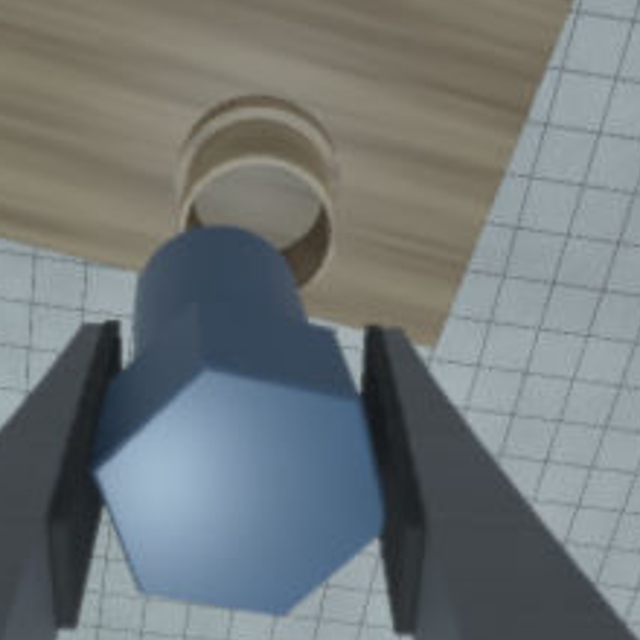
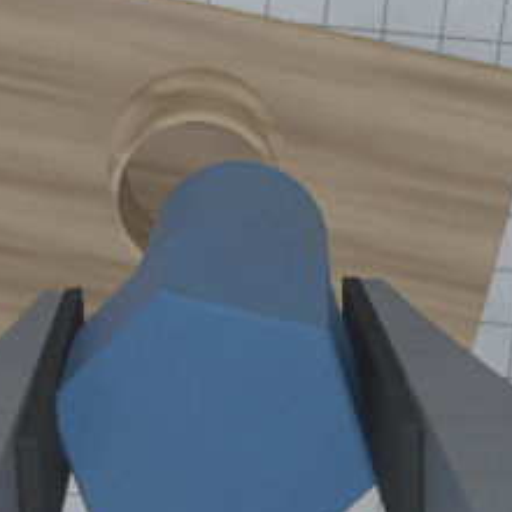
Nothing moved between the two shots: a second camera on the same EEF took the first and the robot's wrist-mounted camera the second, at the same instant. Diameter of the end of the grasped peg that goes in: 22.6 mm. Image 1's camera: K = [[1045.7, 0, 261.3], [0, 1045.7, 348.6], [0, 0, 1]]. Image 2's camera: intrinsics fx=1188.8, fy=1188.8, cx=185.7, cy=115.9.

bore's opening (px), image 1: (257, 234)
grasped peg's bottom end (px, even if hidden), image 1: (216, 297)
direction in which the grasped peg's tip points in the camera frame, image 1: [-0.09, -0.41, 0.91]
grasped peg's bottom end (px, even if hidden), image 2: (241, 239)
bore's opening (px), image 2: (196, 198)
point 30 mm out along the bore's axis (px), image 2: (196, 259)
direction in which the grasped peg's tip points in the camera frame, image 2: [0.09, -0.24, 0.97]
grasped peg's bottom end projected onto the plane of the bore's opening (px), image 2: (234, 193)
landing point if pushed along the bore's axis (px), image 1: (221, 237)
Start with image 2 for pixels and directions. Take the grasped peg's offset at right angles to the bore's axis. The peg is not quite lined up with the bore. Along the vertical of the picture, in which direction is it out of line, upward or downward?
Upward
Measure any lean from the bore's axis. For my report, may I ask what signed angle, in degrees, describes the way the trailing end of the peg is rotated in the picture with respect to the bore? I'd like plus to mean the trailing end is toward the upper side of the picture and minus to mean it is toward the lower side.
-3°
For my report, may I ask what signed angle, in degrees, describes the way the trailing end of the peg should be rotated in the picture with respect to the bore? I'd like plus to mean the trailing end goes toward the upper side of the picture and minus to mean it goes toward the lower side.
+3°
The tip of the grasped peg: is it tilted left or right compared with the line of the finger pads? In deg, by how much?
5° right
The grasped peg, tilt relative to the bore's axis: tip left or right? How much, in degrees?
5° right
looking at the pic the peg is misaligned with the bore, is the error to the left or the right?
to the right
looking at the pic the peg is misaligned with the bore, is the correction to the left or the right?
to the left
